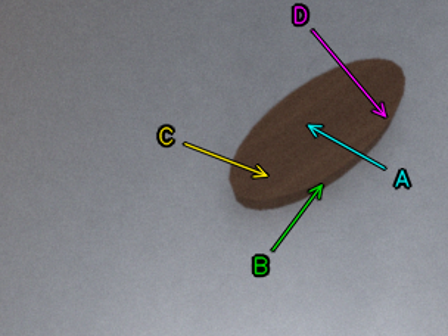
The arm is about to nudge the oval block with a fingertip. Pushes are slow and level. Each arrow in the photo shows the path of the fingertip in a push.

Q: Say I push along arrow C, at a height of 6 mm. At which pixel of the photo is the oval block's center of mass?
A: (316, 136)

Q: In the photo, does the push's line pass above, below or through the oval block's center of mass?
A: Below it

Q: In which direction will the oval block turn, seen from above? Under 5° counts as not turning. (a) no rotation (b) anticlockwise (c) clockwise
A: b
